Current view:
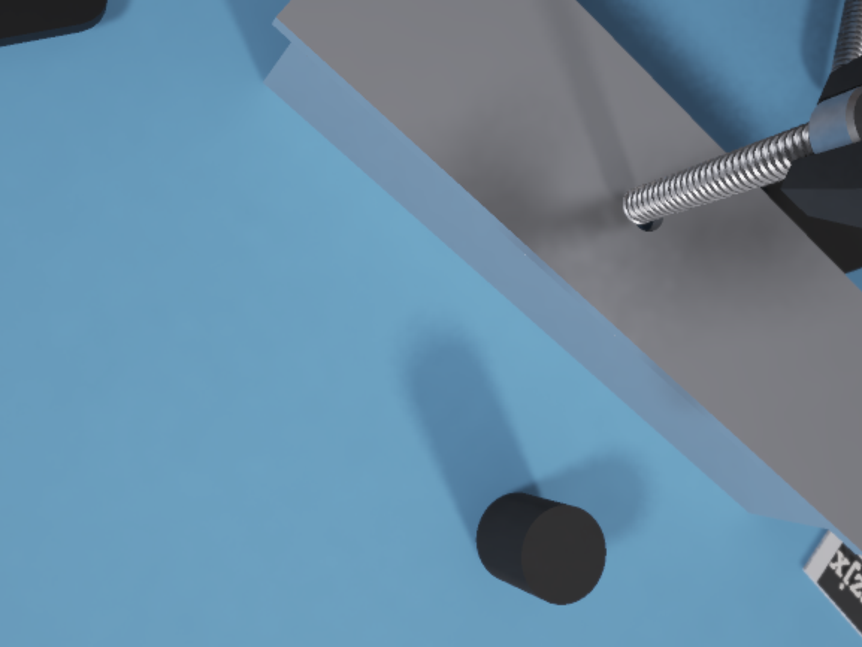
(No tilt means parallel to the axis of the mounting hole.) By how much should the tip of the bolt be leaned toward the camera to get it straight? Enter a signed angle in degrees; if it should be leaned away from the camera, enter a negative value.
-2°
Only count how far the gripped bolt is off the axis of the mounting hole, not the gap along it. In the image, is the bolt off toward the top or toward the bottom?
Top
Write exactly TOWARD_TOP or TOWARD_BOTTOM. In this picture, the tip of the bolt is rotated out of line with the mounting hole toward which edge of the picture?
TOWARD_BOTTOM
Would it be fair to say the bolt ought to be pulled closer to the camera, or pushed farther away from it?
pushed
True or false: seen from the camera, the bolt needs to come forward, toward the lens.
False
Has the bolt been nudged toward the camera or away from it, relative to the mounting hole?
Toward it
